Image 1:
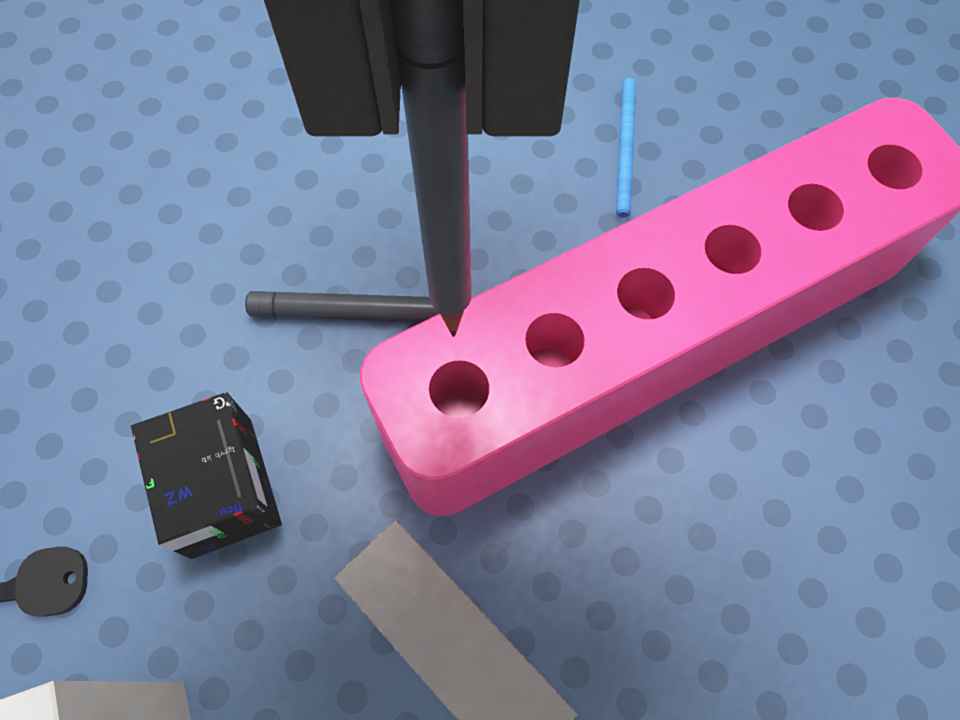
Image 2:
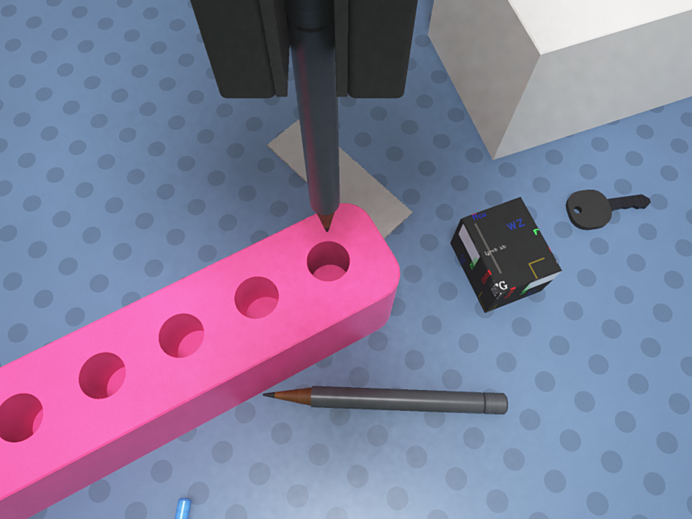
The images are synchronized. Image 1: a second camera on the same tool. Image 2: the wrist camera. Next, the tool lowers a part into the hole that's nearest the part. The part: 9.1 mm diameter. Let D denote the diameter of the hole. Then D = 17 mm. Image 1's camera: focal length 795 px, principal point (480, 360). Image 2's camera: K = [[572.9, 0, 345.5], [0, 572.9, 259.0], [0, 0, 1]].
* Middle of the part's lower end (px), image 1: (453, 335)
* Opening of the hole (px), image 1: (459, 388)
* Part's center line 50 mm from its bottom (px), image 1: (445, 225)
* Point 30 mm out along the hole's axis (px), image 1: (456, 345)
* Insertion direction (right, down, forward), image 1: [0.00, 0.38, 0.93]
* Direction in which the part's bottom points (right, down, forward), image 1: [0.00, 0.37, 0.93]
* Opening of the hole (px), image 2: (328, 261)
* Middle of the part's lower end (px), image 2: (327, 231)
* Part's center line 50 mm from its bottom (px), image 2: (321, 149)
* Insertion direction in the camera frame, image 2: [0.00, 0.36, 0.93]
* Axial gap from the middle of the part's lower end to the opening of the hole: 32.4 mm
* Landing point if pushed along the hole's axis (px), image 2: (329, 265)
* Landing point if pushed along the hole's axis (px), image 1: (457, 382)
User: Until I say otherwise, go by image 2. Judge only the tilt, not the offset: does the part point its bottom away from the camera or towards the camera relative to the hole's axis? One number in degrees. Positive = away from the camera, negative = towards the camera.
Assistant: 0
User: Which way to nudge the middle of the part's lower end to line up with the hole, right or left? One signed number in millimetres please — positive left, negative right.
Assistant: +0.4
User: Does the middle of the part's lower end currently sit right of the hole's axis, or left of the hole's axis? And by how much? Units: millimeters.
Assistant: Right, 0.4 mm
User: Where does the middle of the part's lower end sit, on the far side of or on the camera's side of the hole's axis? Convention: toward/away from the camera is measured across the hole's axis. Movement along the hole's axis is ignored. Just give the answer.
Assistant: Camera's side
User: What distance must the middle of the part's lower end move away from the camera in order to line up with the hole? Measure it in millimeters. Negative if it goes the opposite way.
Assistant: +1.8
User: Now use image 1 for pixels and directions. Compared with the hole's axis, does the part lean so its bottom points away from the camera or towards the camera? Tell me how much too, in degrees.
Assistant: 0 deg
